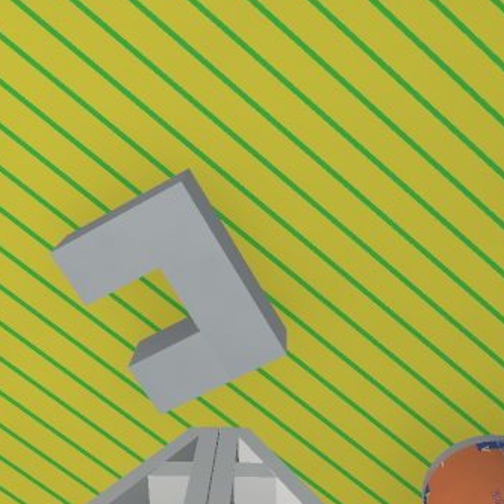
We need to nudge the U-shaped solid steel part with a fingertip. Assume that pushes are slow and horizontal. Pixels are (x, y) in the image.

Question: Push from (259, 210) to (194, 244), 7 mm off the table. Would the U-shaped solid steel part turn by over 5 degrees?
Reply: Yes
